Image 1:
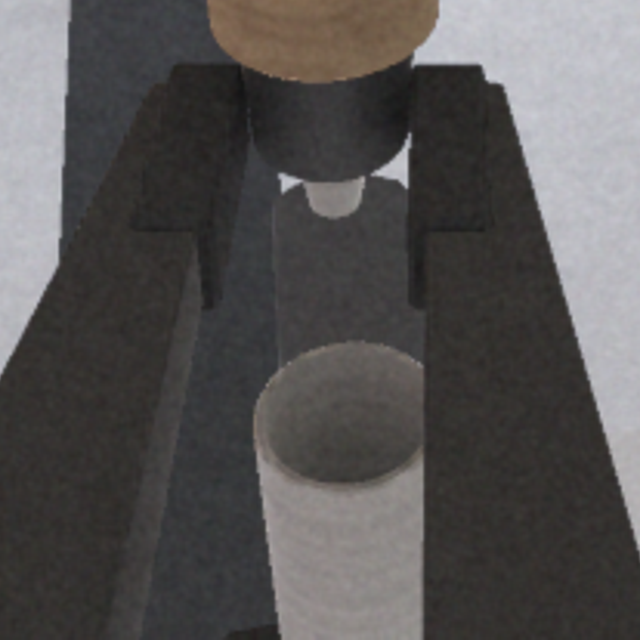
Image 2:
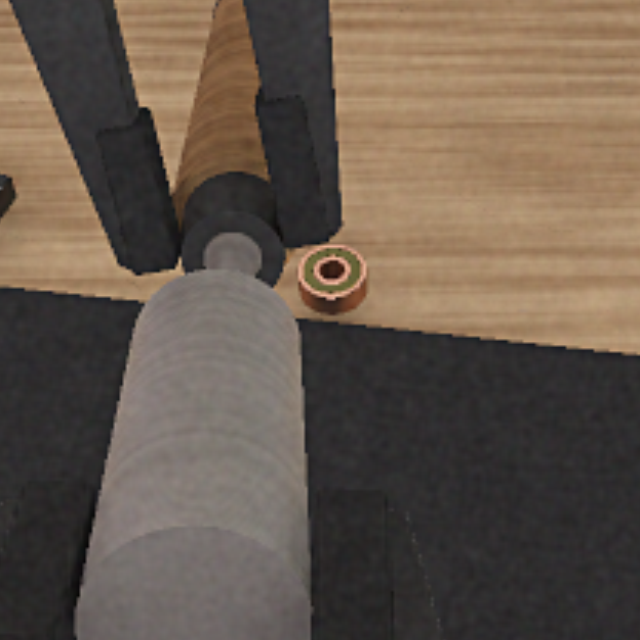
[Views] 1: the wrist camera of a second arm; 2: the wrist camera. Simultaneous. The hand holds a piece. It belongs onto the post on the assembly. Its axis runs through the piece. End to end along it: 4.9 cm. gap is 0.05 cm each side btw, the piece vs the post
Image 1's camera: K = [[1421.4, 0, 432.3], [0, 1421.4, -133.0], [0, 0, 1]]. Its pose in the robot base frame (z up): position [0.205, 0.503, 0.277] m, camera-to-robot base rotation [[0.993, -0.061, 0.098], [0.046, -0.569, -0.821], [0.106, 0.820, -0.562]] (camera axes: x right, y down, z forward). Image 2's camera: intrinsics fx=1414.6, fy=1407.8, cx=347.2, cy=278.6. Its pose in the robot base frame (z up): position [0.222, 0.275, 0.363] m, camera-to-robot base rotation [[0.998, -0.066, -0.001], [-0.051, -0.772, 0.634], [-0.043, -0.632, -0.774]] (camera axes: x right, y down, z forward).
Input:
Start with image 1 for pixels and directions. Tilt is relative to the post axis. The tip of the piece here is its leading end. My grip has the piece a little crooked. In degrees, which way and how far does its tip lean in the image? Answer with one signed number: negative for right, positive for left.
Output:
2°
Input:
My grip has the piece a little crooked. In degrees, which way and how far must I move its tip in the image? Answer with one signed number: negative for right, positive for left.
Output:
-2°
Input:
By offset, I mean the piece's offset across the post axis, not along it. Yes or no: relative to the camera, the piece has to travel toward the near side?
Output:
No
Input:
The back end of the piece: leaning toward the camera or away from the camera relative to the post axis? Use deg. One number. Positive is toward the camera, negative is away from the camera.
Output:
2
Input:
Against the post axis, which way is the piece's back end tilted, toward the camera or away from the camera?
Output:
toward
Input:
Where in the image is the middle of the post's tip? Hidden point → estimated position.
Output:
(335, 199)
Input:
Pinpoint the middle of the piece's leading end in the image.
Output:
(348, 412)
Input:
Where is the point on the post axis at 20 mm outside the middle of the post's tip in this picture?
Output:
(343, 358)
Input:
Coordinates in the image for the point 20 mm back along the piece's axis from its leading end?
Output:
(360, 553)
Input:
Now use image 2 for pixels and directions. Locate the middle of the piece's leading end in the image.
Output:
(217, 344)
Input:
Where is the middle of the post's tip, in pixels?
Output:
(229, 285)
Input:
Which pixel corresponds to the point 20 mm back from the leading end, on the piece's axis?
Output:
(209, 437)
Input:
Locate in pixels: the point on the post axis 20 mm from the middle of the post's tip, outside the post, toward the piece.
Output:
(220, 363)
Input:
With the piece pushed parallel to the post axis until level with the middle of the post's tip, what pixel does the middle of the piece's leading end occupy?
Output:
(227, 256)
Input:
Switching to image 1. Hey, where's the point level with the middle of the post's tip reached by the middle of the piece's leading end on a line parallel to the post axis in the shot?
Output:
(339, 230)
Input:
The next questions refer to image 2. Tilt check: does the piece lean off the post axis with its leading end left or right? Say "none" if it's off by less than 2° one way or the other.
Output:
none
